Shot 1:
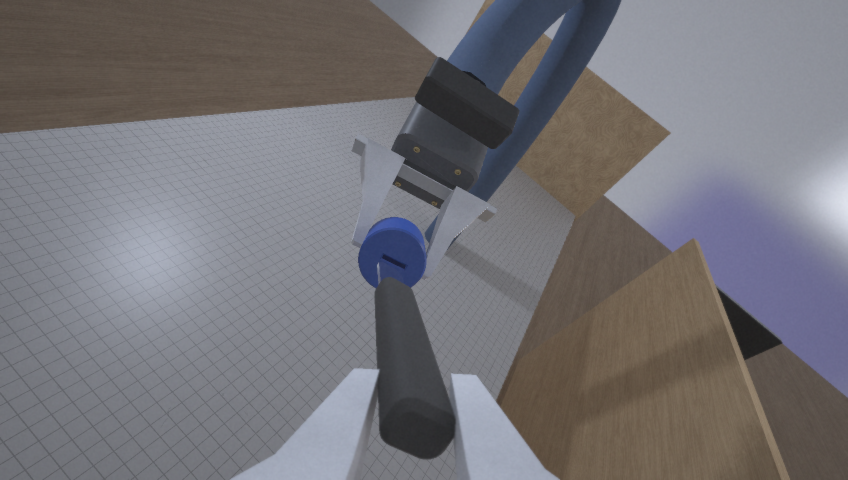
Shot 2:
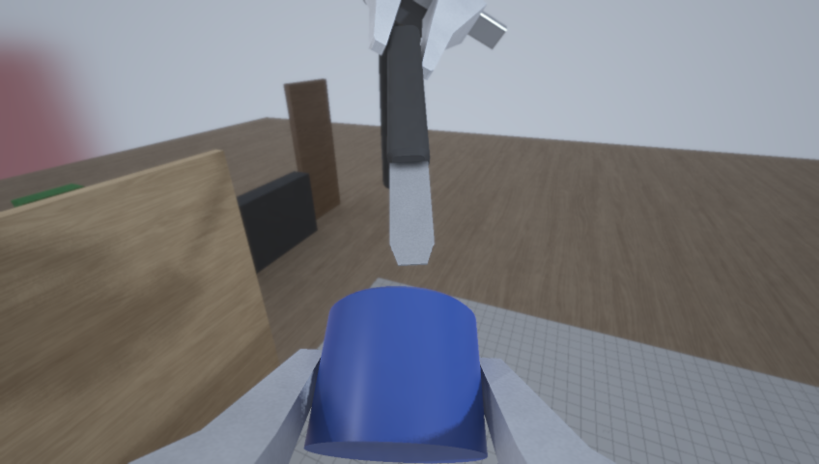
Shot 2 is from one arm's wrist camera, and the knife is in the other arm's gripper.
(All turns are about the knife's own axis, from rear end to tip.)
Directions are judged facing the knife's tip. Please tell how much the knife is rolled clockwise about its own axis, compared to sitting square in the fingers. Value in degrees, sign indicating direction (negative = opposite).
-29
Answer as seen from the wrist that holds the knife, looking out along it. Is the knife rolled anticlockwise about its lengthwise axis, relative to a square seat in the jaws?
No
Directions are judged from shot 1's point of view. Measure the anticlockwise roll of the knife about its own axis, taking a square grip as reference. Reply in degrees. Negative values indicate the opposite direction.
-29
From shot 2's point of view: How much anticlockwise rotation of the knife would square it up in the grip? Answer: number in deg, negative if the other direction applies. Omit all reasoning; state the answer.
-29
